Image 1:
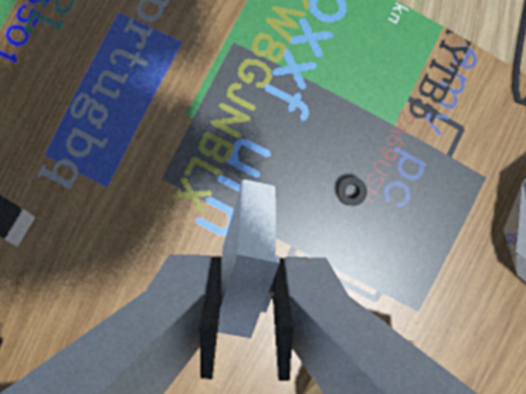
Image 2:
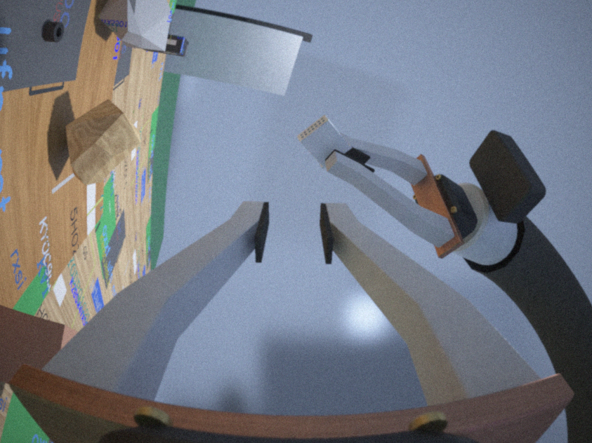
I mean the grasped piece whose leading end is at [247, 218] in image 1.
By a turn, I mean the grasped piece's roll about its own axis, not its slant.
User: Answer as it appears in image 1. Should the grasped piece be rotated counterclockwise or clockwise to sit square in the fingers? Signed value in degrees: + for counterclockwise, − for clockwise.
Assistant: 13
